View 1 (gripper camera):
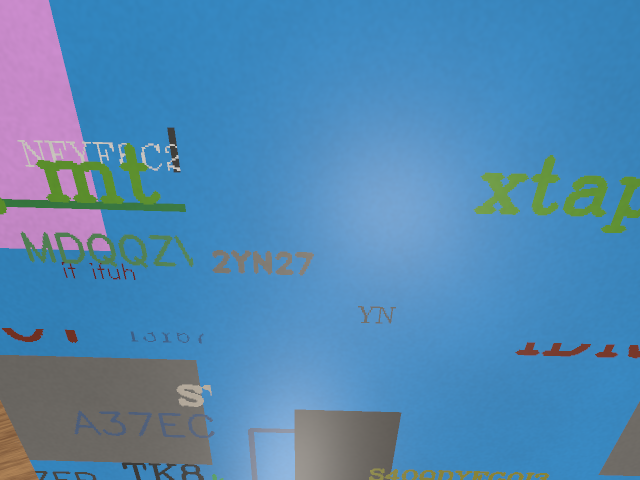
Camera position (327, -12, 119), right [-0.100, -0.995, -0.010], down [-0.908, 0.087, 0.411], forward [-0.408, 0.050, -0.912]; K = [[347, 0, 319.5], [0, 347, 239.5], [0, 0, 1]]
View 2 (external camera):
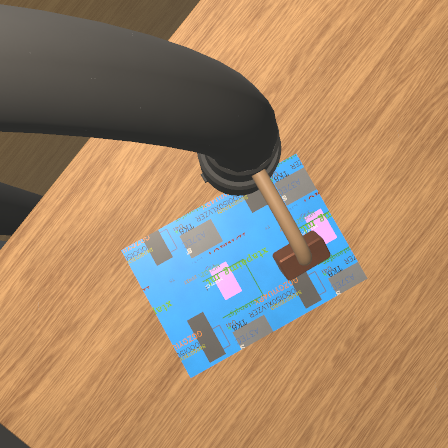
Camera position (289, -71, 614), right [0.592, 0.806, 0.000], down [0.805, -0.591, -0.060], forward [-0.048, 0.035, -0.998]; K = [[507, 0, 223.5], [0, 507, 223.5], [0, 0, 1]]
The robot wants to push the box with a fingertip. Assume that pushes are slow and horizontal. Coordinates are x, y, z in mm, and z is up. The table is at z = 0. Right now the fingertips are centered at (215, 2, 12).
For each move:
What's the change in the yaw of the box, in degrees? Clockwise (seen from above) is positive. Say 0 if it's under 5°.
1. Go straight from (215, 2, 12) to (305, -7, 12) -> 21
